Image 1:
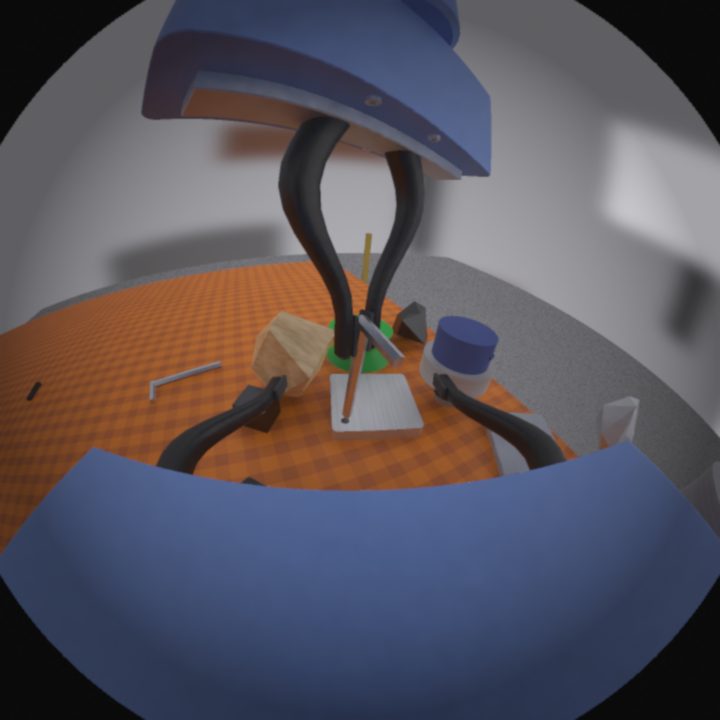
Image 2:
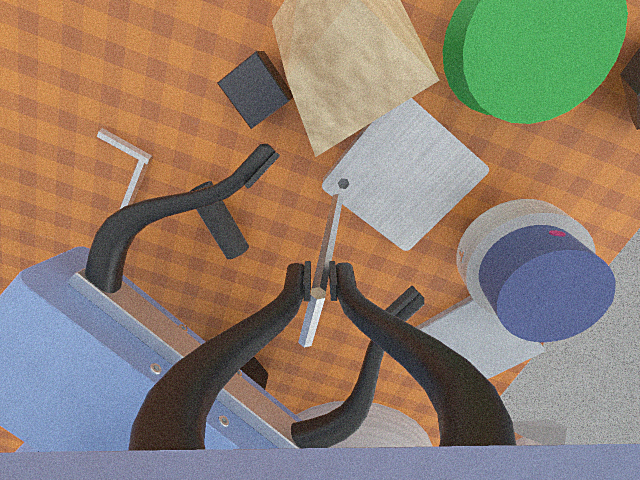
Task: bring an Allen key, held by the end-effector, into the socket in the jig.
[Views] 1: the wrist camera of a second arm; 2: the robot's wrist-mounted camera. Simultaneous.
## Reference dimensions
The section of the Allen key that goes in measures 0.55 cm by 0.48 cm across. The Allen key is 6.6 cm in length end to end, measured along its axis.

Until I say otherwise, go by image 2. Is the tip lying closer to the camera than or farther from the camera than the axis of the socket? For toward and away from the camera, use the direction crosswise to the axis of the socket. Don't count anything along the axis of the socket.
farther

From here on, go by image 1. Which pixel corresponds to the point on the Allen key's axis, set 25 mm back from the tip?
(352, 386)

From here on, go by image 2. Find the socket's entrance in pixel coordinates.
(343, 183)

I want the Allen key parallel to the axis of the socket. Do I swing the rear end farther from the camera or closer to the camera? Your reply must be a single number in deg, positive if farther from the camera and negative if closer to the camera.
-10.2

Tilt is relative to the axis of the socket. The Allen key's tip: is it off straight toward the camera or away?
Toward, by 10.2°.

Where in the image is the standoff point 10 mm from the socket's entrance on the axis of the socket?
(343, 190)

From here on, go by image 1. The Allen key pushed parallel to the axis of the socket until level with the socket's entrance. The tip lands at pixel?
(346, 426)

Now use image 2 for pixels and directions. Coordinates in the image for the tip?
(337, 198)

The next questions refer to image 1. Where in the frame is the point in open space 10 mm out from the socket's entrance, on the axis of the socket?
(346, 408)

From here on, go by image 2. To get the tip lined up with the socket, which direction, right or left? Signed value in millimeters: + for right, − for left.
2.8

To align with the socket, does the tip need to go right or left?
right

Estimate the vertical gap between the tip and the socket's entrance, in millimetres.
9.8

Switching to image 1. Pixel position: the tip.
(346, 414)

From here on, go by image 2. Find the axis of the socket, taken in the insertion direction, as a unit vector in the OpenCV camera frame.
[0.05, -0.45, 0.89]

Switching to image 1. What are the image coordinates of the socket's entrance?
(345, 420)

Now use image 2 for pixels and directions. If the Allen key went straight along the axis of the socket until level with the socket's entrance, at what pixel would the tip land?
(337, 191)

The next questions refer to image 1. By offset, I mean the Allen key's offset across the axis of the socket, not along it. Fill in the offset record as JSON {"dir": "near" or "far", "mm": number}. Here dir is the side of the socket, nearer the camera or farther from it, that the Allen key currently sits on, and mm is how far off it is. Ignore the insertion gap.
{"dir": "near", "mm": 4.6}

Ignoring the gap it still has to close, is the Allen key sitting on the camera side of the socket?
Yes
